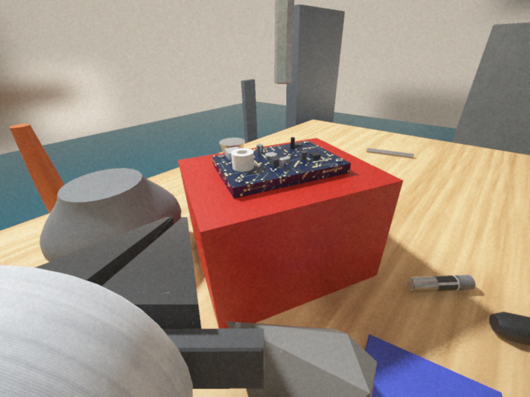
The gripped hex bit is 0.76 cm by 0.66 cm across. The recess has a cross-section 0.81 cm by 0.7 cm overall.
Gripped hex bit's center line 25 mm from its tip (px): (284, 14)
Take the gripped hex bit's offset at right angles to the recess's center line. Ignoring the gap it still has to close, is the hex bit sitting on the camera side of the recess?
Yes
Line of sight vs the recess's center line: 70 degrees
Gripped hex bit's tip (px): (282, 83)
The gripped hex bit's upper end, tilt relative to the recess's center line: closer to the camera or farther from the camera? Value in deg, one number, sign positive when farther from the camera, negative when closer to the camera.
3
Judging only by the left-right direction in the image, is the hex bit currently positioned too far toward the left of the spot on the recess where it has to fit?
No
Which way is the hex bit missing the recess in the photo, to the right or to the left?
It's missing it to the right.
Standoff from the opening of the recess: 41.5 mm
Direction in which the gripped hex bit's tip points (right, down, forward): [0.01, 0.89, 0.46]
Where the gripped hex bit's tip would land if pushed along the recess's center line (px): (282, 170)
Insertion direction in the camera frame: [0.03, 0.86, 0.51]
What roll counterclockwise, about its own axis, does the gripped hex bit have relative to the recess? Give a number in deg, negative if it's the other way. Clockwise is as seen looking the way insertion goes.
-9
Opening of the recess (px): (242, 152)
